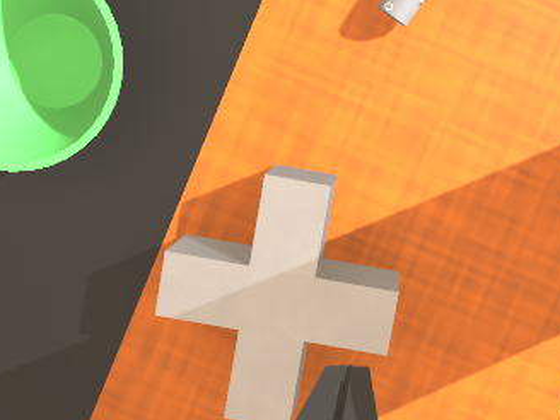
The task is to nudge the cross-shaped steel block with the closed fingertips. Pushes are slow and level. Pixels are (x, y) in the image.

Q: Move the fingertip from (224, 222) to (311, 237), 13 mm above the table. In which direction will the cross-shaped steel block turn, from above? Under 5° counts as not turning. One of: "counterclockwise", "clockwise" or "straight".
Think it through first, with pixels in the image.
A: In the image, it goes mostly right.
The center of mass is at (282, 292).
The push's line passes above the center of mass.
Pushing right, above the center of mass, turns it clockwise.
Answer: clockwise
